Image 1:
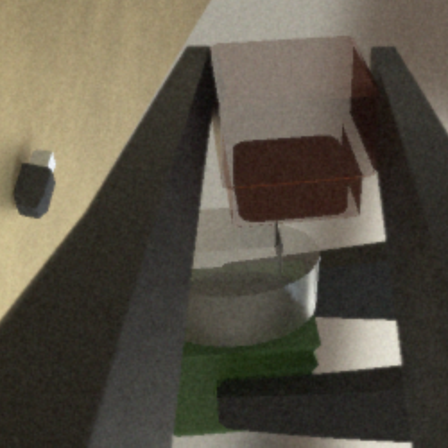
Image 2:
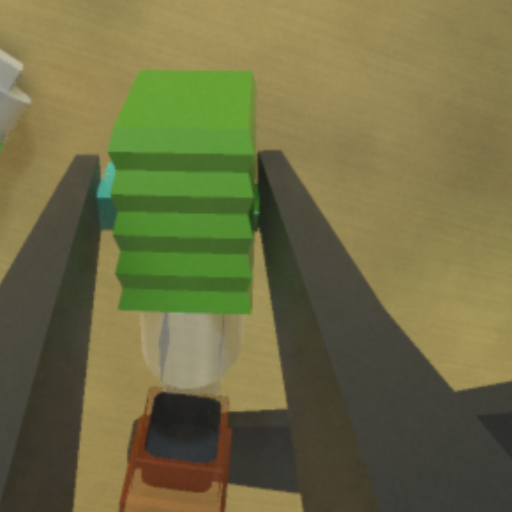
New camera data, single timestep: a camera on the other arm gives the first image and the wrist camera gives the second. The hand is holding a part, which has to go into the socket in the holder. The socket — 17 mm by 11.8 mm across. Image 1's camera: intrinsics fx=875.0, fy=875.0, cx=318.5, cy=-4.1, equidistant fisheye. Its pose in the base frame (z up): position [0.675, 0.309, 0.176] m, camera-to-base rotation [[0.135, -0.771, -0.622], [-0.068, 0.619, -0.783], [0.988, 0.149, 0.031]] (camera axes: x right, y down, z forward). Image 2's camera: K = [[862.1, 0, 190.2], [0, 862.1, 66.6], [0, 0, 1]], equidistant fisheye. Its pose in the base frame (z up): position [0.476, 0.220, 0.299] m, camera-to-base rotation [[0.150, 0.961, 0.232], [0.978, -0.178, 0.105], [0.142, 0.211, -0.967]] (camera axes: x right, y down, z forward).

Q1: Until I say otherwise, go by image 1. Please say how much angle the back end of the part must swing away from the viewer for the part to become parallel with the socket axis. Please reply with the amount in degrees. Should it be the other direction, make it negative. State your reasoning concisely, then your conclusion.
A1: Tip at [233, 228]
30 mm back along its center line: [235, 337]
If it were straight, that would be at [237, 352]
The difference has a component of 14.2 px away from the viewer
At about 3.95 px/mm, that's 14.2 / 3.95 = 3.6 mm
Its back end leans asin(3.6 / 30) = 7° that way, so its tip points toward the viewer
=> -7

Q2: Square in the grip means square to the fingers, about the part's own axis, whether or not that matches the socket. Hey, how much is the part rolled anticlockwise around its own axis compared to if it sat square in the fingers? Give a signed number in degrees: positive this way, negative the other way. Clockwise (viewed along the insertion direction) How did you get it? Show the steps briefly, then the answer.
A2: Across its tip, its midline runs from [188, 231] to [277, 224]
Square in the fingers, that would run from [188, 227] to [277, 228]
So it's rolled about 6° clockwise
=> -6

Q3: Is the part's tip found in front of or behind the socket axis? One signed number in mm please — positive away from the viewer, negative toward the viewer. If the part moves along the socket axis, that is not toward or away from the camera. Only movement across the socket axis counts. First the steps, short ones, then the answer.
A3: Image 1: tip at [233, 228], socket at [289, 195]
Image 2: tip at [193, 368], socket at [184, 425]
Let g be the gap along the axis, d the offset away from image 1's camera, and s the offset to the right in image 1
s ≈ -9.0 mm
In image 1 it looks 5.5 mm out along the axis: 0.79 g - 0.61 d - 0.02 s = 5.5
In image 2 it looks 0.3 mm across the axis (right is positive): -0.99 d + 0.12 s = 0.3
Solving: g = 5.7 mm, d = -1.4 mm
=> -1.4

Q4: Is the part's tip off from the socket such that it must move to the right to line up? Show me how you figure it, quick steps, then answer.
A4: Tip at [233, 228], socket at [289, 195]
Gap along the axis ≈ 5.6 mm
Pushed straight in, it lands at [232, 201]
Its miss has a component of 57.1 px to the left
Scale that way ≈ 6.36 px/mm
Offset = 57.1 / 6.36 = 9.0 mm
=> Yes

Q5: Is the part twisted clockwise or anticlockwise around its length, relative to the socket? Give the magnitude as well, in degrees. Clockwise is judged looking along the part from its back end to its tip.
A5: 0°

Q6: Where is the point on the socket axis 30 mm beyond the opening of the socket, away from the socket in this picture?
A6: [287, 326]

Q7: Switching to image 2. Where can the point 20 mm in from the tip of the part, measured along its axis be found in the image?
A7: [192, 270]

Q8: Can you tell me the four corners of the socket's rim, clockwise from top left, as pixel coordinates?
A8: [155, 389], [222, 399], [216, 465], [142, 454]

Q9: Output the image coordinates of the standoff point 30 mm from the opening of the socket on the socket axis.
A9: [204, 278]

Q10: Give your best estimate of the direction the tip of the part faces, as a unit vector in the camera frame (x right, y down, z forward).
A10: [0.02, 0.95, 0.30]

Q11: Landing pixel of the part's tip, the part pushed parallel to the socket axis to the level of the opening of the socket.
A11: [190, 392]

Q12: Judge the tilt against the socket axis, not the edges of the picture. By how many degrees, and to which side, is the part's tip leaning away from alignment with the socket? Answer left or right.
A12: 7 degrees, right
